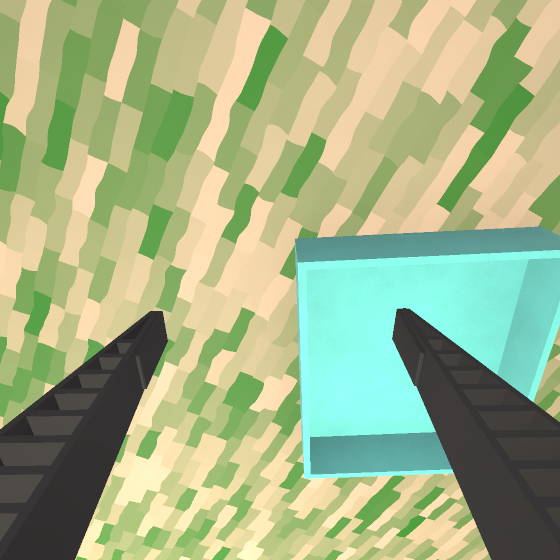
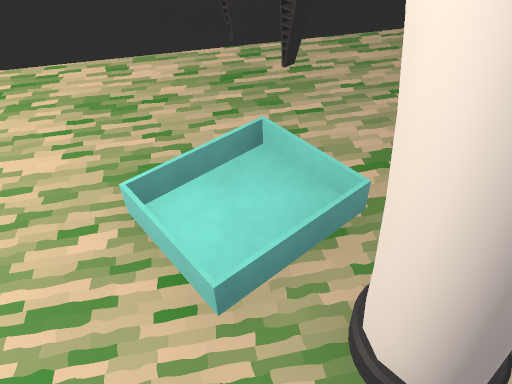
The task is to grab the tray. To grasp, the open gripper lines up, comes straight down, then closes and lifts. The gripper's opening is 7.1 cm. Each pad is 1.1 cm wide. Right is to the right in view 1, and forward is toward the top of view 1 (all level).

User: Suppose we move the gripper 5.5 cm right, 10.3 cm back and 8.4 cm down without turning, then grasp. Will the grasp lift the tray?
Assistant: No.

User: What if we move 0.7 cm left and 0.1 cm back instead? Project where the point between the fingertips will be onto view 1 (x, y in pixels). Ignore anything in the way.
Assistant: [256, 327]

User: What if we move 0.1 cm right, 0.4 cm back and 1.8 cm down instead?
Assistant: [281, 306]
